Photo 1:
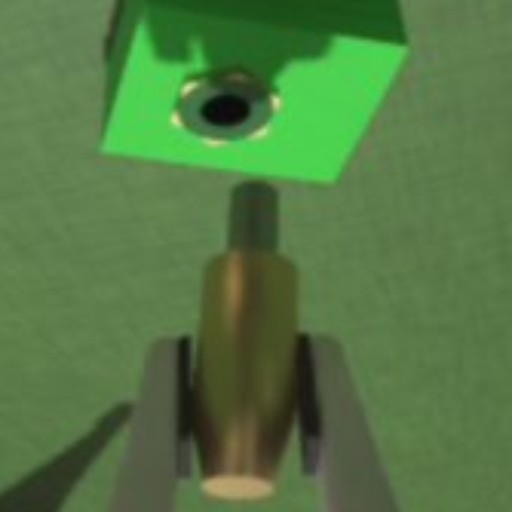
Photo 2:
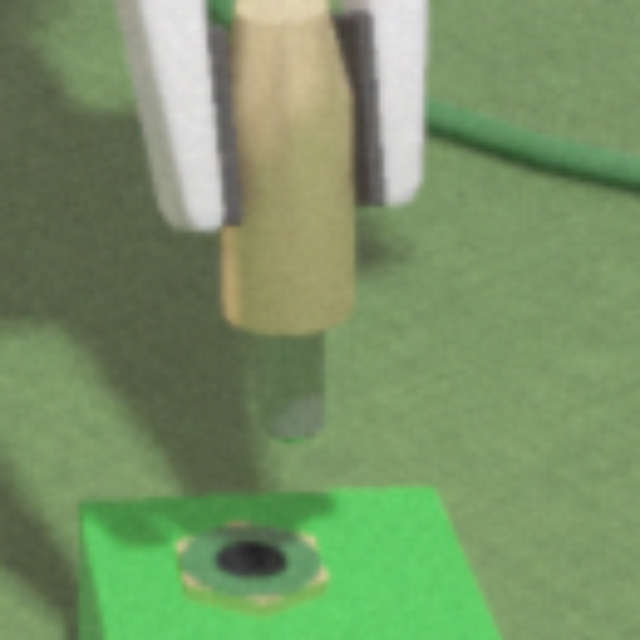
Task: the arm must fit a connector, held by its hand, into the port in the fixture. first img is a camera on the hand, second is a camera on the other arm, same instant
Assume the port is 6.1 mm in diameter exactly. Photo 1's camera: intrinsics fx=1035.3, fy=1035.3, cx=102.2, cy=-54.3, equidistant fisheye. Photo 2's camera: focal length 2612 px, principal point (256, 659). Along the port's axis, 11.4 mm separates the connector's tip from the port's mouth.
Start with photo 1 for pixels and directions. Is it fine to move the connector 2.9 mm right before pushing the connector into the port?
Not yet. That move goes the wrong way. Swing the connector's rear end 4.4° right, pivoting on its tip. Shift the connector 2.9 mm left. Then push it straight in.
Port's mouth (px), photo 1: (225, 110)
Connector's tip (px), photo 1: (254, 189)
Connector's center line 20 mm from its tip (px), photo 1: (246, 350)
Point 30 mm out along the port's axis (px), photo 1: (232, 338)
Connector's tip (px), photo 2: (291, 430)
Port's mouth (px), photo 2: (251, 560)
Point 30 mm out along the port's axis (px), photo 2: (267, 215)
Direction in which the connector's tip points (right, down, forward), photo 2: [0.03, 0.82, 0.56]
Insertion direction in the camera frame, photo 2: [-0.04, 0.84, 0.54]
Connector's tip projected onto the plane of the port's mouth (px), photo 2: (284, 555)
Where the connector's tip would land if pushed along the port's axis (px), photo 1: (250, 110)

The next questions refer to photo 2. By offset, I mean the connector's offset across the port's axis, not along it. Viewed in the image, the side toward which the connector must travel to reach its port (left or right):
Left

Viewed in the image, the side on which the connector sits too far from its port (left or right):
Right
